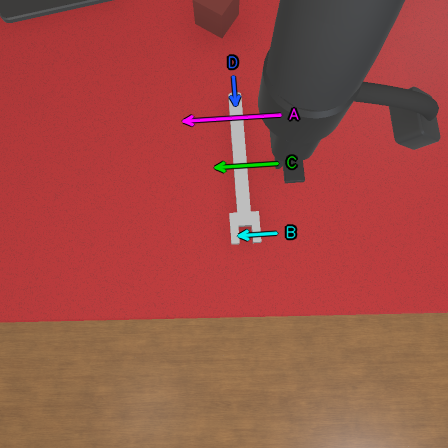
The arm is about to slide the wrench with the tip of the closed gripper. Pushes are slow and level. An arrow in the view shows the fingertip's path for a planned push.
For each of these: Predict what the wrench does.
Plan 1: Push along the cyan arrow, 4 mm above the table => It slides, and turns clockwise by about 15° (seen from above).
